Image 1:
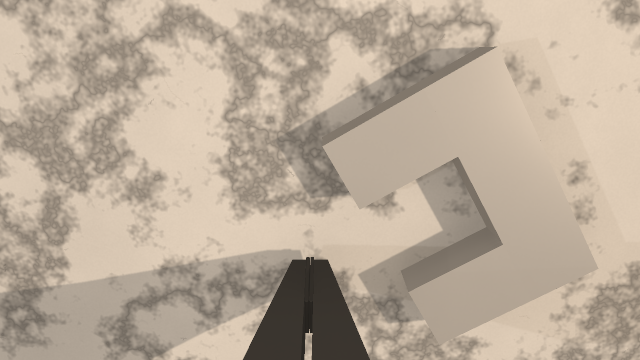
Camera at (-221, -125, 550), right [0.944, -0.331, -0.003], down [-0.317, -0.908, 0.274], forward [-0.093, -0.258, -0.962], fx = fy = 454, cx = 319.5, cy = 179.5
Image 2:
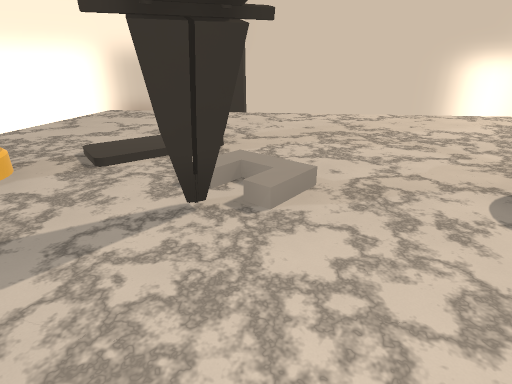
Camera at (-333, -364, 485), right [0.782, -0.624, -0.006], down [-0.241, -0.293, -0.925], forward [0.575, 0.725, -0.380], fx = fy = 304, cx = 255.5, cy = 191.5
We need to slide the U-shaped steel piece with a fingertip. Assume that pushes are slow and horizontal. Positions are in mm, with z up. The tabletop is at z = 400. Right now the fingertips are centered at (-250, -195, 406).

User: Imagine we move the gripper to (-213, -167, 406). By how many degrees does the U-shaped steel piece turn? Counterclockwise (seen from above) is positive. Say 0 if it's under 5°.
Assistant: -19

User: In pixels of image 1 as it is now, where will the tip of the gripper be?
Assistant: (387, 167)

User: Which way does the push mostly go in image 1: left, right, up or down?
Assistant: up
